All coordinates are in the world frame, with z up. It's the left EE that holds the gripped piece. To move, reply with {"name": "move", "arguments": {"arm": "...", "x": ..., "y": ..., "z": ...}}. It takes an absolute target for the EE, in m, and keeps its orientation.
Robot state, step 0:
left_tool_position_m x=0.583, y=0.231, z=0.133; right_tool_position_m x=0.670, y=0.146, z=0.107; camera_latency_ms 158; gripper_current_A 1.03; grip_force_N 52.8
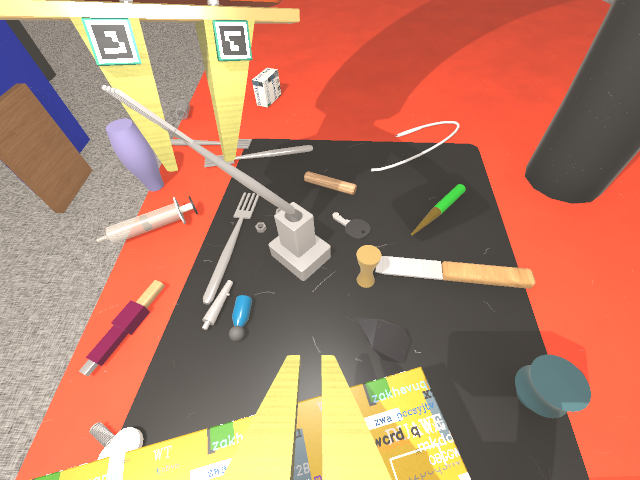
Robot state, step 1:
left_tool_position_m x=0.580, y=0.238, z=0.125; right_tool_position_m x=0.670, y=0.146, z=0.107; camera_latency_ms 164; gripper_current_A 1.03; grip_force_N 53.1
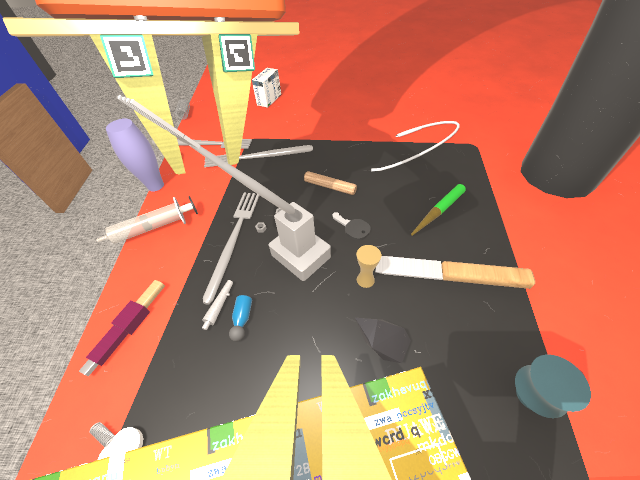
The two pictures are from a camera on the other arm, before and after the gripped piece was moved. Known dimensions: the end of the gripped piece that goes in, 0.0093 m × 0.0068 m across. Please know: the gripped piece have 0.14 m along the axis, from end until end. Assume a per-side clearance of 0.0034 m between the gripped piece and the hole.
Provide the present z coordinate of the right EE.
0.107
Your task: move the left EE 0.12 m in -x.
{"name": "move", "arguments": {"arm": "left", "x": 0.460, "y": 0.238, "z": 0.125}}
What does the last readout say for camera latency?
164 ms
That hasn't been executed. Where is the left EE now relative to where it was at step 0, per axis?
x=-0.003, y=0.007, z=-0.008
